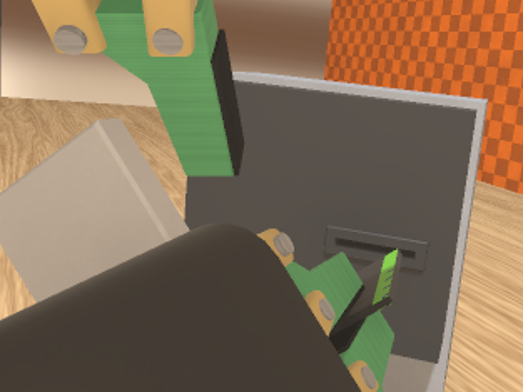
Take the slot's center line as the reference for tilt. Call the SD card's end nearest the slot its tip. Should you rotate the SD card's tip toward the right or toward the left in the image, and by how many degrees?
Toward the right, 5°
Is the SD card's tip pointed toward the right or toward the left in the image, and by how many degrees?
Toward the left, 5°
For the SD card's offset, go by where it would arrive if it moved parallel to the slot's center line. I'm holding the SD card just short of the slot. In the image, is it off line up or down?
down
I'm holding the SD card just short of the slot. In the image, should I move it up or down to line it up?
up
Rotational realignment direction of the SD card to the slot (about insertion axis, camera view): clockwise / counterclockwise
clockwise
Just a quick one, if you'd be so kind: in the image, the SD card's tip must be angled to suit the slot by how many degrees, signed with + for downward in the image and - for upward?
+4°
